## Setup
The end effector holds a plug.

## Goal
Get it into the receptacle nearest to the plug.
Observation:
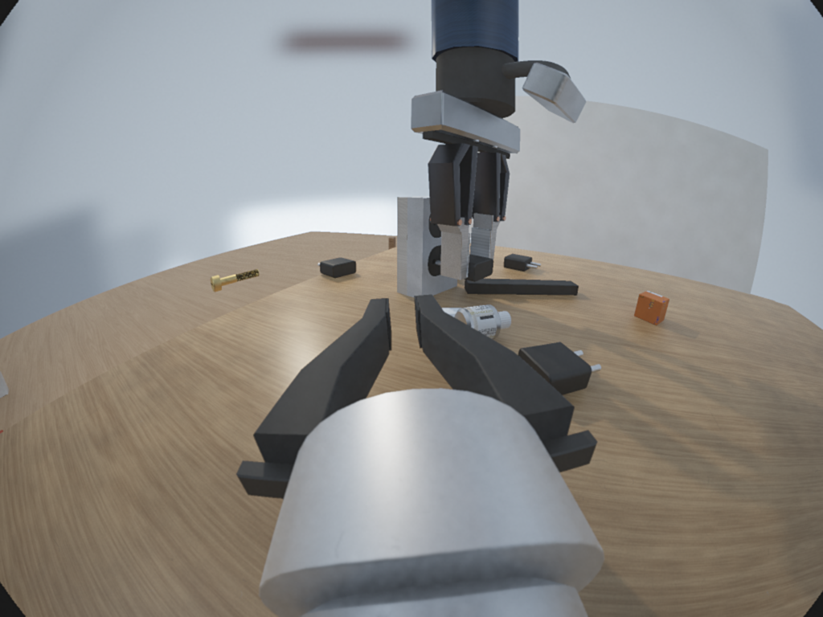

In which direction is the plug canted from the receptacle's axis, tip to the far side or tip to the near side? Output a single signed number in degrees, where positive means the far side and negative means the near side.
0
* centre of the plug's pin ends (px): [442, 260]
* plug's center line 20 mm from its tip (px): [459, 264]
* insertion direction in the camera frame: [-0.75, -0.25, 0.61]
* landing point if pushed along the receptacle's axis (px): [439, 260]
